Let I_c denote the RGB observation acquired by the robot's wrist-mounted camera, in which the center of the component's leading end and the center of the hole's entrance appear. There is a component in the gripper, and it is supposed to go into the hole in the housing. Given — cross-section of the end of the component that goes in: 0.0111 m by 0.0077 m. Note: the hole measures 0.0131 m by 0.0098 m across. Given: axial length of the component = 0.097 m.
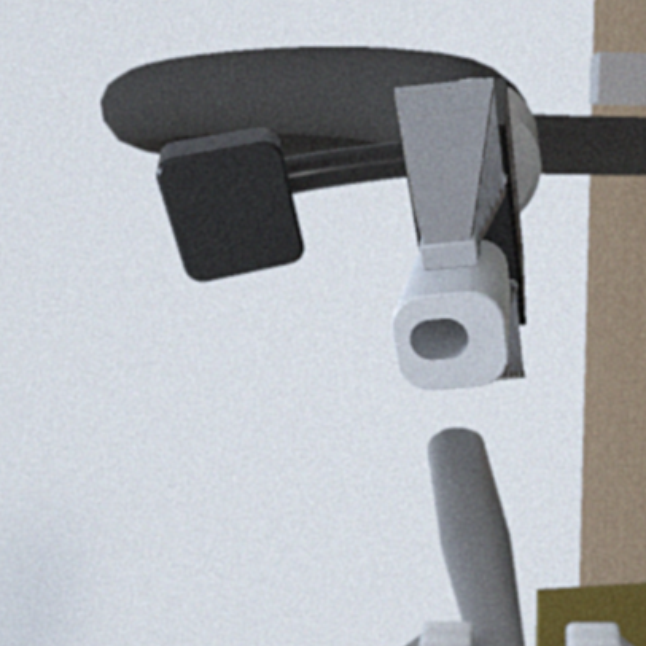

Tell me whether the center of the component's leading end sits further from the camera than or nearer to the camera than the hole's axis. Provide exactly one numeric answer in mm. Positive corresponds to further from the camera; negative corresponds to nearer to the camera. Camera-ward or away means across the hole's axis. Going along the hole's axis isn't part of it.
8
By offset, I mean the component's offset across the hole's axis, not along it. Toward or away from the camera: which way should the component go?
Toward the camera
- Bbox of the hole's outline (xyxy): [409, 318, 468, 360]
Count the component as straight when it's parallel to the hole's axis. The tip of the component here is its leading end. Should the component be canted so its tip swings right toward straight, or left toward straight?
Right
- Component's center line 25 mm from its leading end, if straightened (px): [443, 513]
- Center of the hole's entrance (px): [439, 339]
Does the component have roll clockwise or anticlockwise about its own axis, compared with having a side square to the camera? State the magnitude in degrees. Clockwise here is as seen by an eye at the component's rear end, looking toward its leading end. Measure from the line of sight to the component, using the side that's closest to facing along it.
9 degrees clockwise
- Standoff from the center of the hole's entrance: 27 mm
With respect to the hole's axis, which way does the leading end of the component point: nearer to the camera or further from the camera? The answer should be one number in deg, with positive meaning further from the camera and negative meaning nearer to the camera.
4
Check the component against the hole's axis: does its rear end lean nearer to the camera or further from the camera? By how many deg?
4 degrees nearer
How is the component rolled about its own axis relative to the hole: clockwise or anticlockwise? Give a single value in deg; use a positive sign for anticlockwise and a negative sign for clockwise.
-5
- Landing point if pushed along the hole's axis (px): [462, 378]
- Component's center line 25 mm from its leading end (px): [468, 508]
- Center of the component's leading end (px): [454, 438]
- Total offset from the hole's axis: 11 mm
